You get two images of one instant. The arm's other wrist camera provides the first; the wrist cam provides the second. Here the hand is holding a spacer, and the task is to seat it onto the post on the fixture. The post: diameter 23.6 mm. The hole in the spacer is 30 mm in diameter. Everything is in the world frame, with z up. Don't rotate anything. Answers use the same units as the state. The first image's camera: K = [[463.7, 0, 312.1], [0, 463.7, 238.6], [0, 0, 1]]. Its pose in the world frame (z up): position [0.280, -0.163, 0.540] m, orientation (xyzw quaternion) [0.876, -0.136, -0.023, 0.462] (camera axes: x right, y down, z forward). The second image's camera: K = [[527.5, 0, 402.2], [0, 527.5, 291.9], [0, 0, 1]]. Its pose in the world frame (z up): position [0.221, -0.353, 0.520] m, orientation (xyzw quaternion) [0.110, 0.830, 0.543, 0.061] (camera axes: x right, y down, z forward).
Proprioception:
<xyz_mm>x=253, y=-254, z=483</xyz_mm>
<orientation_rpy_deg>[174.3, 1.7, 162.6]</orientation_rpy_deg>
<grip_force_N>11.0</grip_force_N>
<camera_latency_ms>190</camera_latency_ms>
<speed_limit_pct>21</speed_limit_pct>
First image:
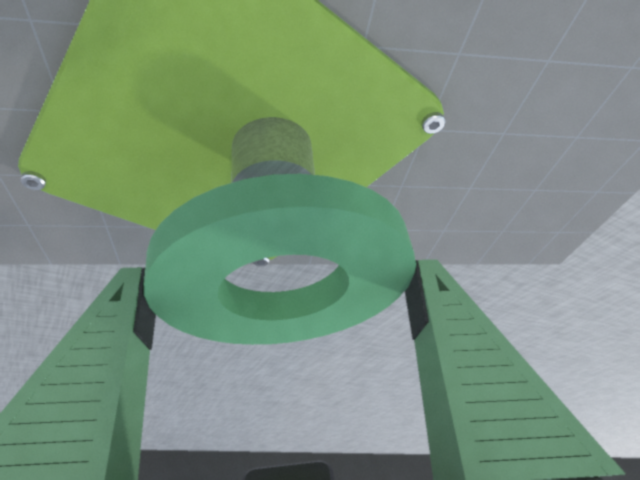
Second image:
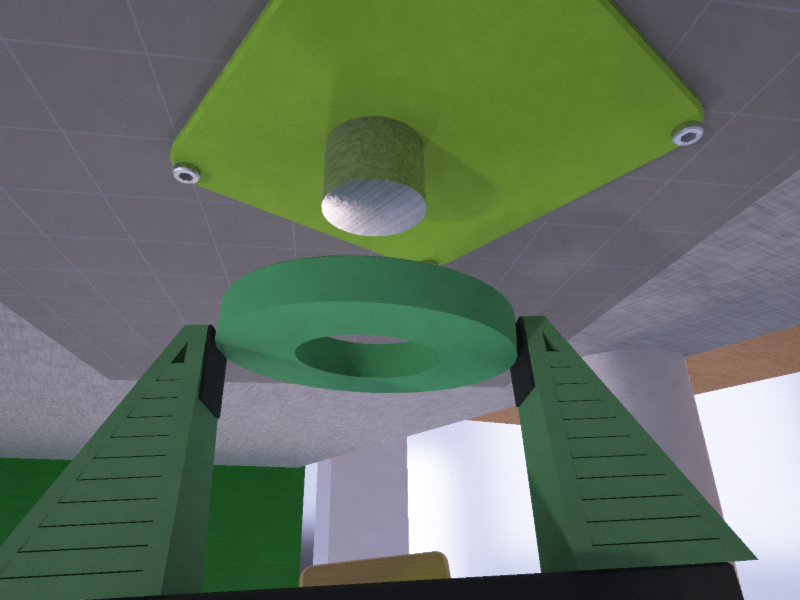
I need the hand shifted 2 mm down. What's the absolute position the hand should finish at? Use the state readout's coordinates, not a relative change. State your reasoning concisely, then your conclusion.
Now at x=253, y=-254, z=483
Move by x=0, y=0, z=-2
x: 253 + 0 = 253
y: -254 + 0 = -254
z: 483 - 2 = 481
Answer: x=253, y=-254, z=481
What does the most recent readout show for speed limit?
21%
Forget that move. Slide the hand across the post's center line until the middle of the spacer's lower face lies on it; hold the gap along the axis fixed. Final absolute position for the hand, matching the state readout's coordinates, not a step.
x=251, y=-257, z=483
